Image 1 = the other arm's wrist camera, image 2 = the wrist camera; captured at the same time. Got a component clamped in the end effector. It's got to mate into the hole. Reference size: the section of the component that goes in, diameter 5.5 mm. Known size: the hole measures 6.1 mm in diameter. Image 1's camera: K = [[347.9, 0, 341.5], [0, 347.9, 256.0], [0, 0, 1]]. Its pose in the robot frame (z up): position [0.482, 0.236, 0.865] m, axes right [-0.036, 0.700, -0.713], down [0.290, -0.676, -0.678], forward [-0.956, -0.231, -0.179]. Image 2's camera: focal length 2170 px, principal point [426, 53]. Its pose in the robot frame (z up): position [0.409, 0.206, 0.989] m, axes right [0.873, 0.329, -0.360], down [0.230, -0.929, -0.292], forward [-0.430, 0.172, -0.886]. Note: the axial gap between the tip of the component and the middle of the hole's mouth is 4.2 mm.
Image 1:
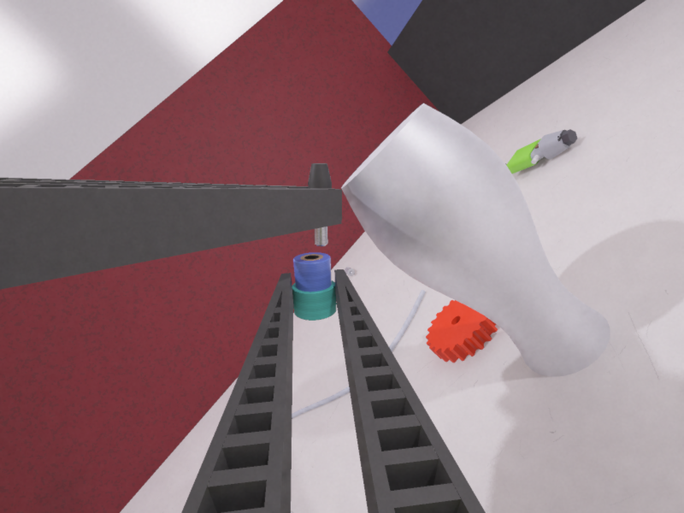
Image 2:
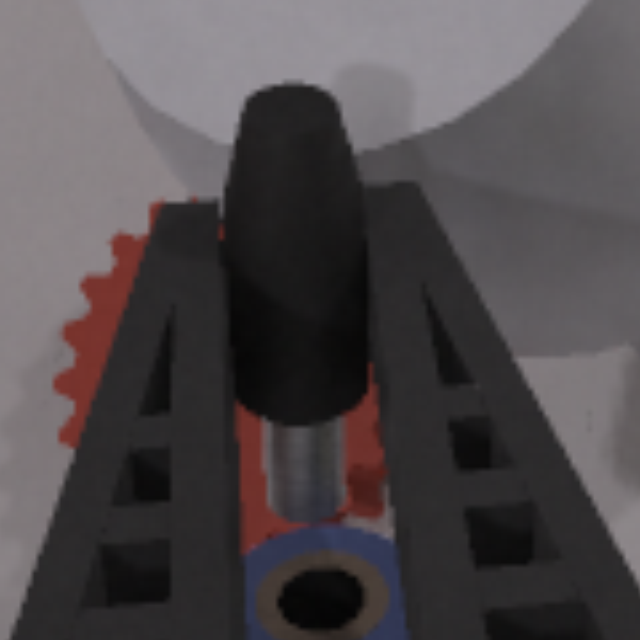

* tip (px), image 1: [321, 245]
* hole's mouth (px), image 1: [311, 257]
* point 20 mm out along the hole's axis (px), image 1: [308, 208]
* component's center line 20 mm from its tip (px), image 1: [320, 196]
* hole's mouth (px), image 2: [322, 599]
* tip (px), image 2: [306, 505]
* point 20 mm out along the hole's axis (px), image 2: [302, 375]
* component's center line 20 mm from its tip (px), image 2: [297, 272]
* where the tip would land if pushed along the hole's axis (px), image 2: [310, 548]
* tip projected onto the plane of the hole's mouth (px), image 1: [321, 254]
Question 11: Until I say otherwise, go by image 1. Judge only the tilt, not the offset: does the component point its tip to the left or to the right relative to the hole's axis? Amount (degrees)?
left, 2°
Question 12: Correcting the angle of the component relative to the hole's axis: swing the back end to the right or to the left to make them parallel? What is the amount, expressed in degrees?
left, 2°
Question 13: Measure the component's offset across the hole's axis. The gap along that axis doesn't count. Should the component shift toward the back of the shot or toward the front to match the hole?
Toward the front
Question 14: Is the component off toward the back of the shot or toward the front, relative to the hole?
Toward the back
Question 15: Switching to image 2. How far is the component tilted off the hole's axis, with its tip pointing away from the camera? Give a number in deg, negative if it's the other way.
-1
